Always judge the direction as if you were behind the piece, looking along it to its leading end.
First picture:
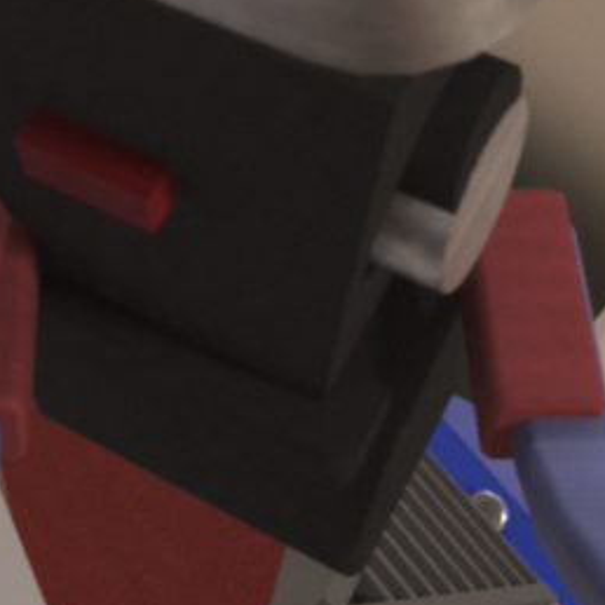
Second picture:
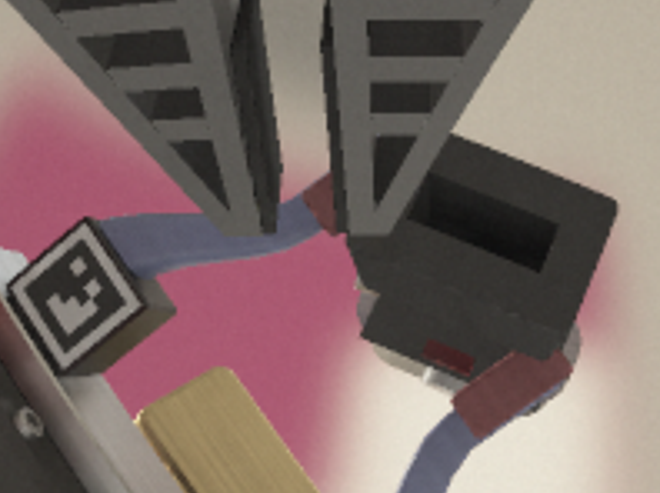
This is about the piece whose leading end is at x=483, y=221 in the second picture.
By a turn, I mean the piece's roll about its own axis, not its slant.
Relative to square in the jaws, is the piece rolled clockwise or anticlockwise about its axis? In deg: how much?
Clockwise, 31 degrees
